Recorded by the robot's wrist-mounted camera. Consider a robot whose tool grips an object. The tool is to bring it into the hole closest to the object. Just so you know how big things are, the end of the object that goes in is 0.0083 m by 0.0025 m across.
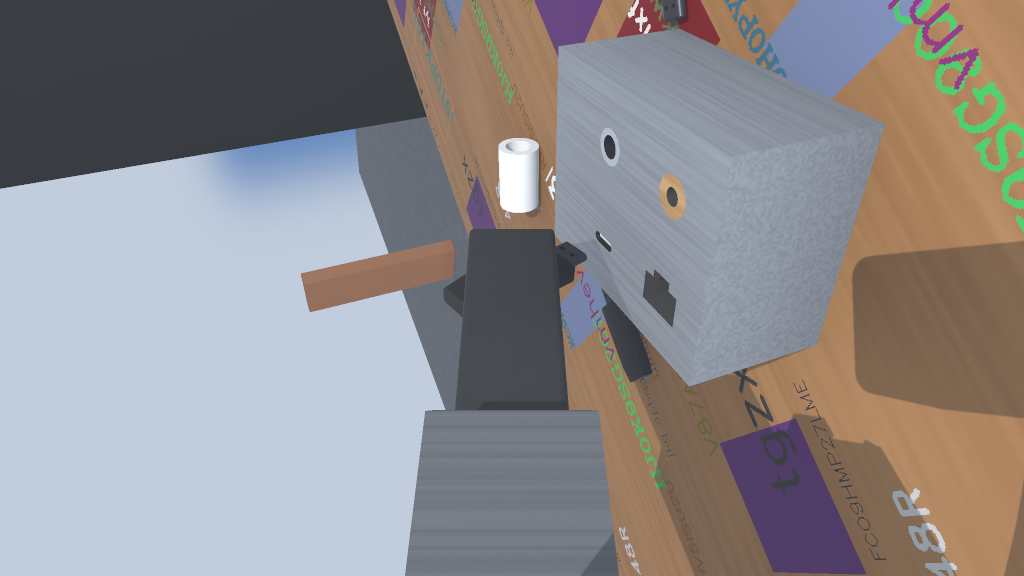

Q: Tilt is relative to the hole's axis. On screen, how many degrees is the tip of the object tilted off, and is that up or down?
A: 10°, up
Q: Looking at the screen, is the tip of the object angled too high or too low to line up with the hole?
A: Too high
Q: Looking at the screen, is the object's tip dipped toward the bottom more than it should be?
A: No
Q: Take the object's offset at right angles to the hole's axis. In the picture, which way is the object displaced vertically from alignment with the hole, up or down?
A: Down
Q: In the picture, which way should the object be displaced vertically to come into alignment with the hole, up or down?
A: Up
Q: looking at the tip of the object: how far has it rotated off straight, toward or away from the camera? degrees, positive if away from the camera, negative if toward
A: +14°
